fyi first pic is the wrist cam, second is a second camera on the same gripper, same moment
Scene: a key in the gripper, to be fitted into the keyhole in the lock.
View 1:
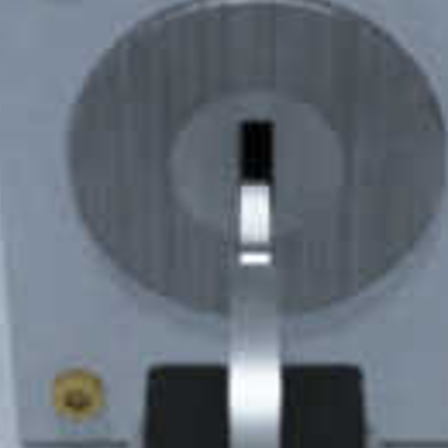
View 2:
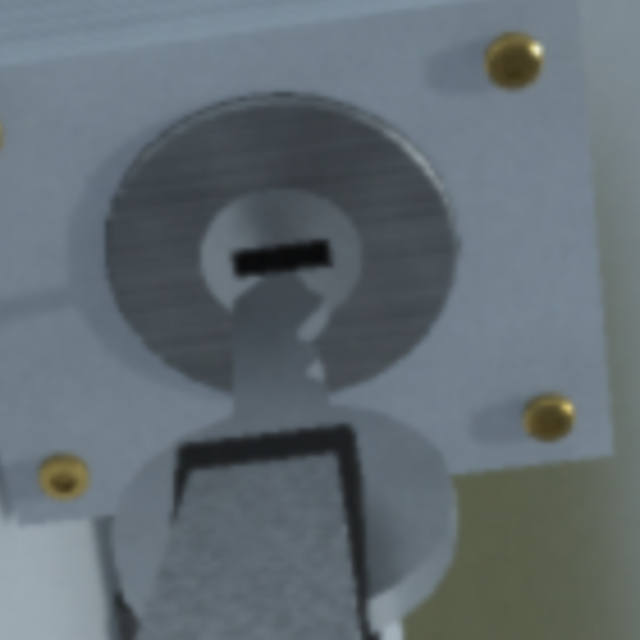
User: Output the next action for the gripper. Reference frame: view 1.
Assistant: It's lined up and straight, so push it straight in.
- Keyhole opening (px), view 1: (256, 166)
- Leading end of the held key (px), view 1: (254, 193)
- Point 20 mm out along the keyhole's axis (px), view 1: (256, 315)
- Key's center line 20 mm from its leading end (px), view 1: (254, 347)
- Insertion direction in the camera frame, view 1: [0.00, -0.63, 0.78]
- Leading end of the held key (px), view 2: (281, 282)
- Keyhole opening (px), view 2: (281, 258)
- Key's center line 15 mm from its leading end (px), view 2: (282, 389)
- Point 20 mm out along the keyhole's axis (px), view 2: (281, 398)
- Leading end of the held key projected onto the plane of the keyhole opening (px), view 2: (281, 256)
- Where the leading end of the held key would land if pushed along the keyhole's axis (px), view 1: (254, 165)
